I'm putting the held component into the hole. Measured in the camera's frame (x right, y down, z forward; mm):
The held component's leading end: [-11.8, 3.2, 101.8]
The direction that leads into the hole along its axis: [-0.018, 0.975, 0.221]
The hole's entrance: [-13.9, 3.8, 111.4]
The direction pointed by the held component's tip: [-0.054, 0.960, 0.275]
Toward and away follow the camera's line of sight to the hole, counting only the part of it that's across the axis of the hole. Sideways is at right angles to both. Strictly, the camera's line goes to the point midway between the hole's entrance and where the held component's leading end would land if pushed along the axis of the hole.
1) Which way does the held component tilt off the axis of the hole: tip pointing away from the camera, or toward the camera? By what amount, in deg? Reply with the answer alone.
3° away
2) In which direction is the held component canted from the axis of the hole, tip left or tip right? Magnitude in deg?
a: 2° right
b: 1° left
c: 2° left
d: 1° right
c
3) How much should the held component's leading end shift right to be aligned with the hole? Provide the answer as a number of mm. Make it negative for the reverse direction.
-1
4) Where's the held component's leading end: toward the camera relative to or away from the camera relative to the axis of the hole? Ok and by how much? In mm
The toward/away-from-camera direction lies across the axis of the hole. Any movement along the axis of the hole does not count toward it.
9 mm toward
